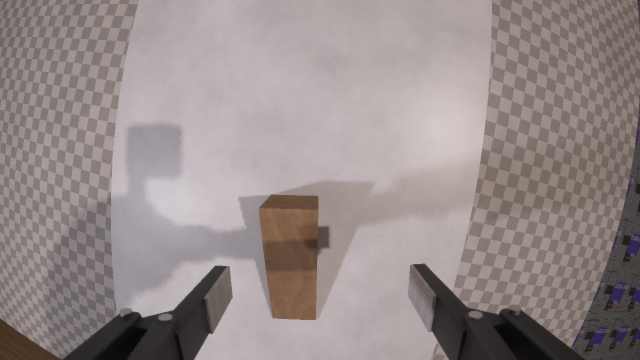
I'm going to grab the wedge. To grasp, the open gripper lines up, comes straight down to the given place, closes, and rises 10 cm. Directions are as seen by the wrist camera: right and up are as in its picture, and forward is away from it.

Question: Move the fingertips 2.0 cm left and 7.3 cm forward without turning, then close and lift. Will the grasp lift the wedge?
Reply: Yes.

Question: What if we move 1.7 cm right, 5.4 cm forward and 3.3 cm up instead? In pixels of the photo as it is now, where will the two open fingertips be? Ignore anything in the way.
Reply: (279, 203) and (413, 202)

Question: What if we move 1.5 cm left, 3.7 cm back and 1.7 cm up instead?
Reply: (163, 264) and (398, 268)

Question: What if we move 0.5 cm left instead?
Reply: (221, 281) and (398, 280)

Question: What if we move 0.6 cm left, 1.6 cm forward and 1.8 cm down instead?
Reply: (230, 303) and (387, 303)

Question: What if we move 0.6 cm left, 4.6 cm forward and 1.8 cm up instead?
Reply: (241, 229) and (380, 228)

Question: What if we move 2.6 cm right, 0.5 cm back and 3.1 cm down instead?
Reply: (287, 349) and (456, 338)

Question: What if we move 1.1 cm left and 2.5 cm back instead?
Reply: (189, 297) and (397, 300)
